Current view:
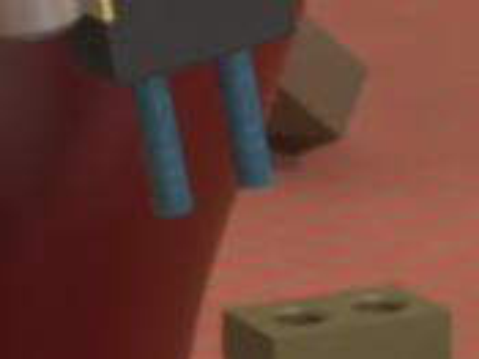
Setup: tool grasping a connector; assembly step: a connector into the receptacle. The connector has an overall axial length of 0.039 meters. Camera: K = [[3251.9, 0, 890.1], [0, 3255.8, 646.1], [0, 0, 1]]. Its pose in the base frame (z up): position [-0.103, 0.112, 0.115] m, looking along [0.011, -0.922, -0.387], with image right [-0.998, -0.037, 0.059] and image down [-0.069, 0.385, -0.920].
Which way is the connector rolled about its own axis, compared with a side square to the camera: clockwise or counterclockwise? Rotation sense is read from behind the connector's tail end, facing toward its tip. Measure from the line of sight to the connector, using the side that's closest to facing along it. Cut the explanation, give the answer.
counterclockwise
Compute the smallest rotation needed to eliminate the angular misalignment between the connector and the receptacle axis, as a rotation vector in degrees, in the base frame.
[7, -8, 0]
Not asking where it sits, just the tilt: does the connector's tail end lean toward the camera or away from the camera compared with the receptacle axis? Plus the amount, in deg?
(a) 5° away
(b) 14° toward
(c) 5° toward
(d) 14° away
c
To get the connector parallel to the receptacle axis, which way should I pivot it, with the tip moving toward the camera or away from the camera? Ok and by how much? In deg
toward, 5°
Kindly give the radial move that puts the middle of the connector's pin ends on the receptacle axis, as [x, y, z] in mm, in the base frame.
[-10.5, -1.5, 0.0]
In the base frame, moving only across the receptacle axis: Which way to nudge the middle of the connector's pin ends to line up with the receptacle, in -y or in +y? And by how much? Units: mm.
-y, 1.5 mm
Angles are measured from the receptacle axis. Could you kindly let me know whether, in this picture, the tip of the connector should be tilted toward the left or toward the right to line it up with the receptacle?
The tip should be tilted toward the left.
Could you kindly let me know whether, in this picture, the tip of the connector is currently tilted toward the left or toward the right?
The tip is tilted toward the right.
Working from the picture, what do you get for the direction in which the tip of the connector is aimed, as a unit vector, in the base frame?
[-0.14, -0.11, -0.98]
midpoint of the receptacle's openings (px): (337, 309)
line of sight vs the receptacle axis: 73°
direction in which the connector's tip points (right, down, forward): [0.08, 0.87, 0.48]
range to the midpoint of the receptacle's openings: 29.4 cm
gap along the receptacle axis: 10.0 mm
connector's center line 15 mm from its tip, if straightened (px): (210, 24)
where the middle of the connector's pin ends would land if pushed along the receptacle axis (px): (216, 306)
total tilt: 10°
